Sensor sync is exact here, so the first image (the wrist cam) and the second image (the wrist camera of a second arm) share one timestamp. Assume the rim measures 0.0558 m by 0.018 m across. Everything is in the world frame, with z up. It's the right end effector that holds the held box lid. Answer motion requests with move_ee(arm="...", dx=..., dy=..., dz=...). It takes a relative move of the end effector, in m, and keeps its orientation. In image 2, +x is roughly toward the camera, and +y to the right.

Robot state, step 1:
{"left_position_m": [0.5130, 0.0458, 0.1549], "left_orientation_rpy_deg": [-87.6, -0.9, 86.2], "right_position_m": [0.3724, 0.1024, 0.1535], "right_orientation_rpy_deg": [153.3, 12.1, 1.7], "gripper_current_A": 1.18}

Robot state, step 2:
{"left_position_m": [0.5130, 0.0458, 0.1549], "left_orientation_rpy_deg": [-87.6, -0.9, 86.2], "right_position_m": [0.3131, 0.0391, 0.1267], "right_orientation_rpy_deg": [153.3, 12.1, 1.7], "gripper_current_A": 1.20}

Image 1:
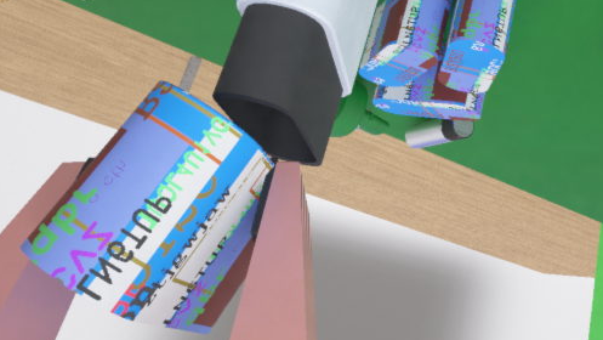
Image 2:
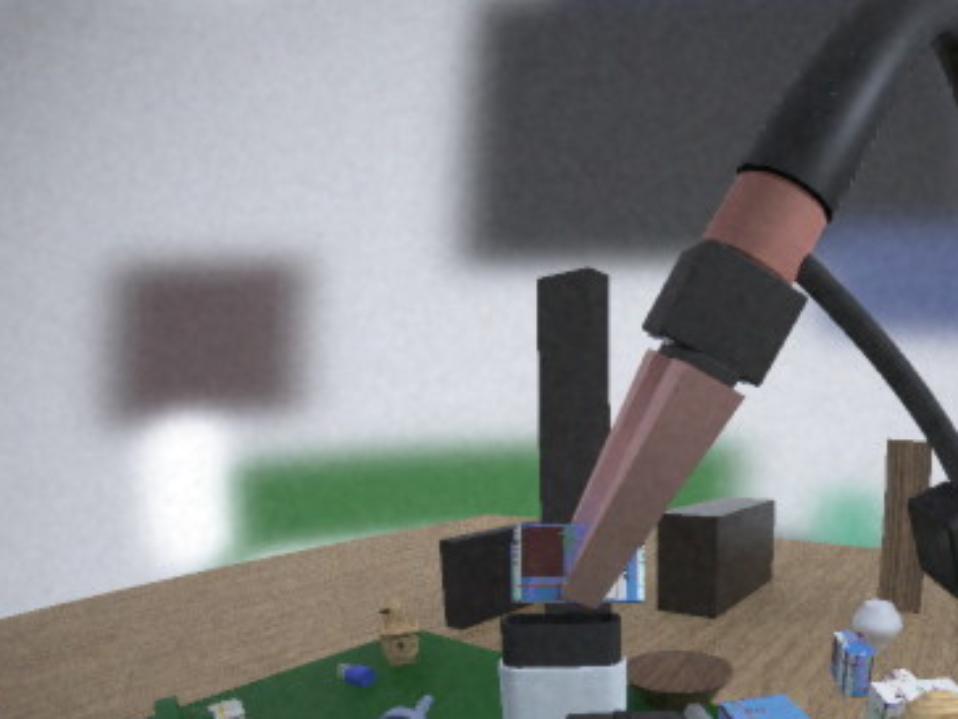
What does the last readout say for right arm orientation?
[153.3, 12.1, 1.7]

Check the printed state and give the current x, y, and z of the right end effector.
[0.3131, 0.0391, 0.1267]
